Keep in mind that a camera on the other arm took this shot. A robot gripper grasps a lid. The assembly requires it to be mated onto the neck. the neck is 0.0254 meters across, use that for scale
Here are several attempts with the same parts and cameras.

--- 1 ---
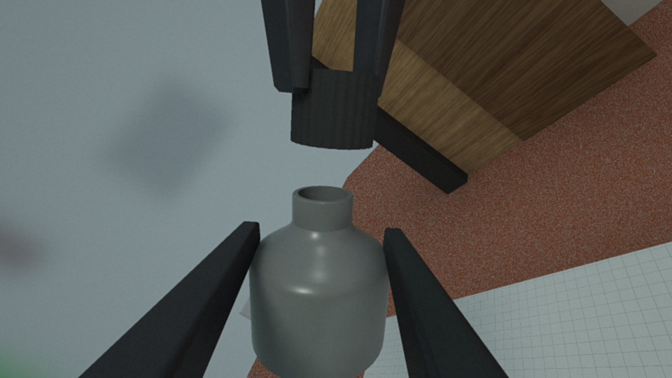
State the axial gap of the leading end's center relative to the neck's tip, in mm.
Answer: 21 mm

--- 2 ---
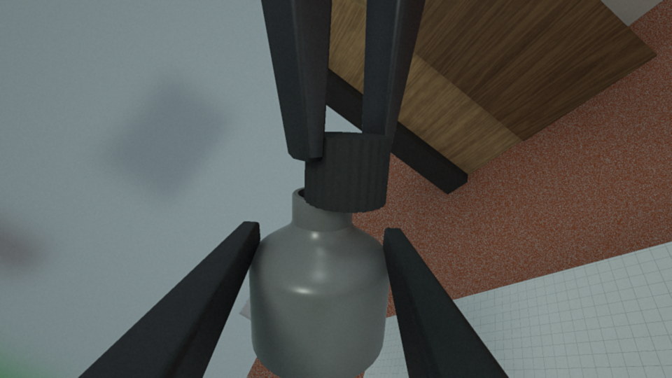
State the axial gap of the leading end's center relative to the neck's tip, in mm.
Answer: 0 mm

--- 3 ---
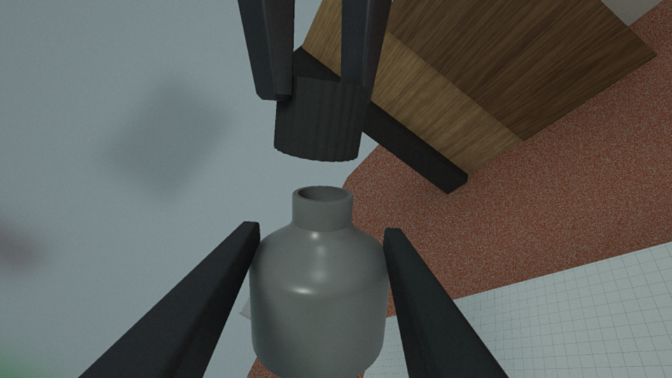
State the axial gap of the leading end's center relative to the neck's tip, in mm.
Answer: 19 mm

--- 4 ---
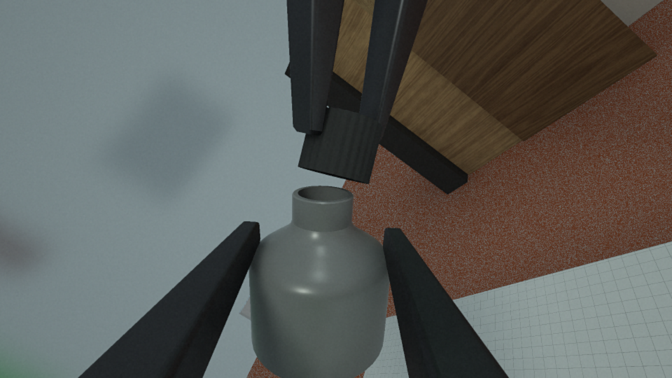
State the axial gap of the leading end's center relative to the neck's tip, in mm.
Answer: 6 mm
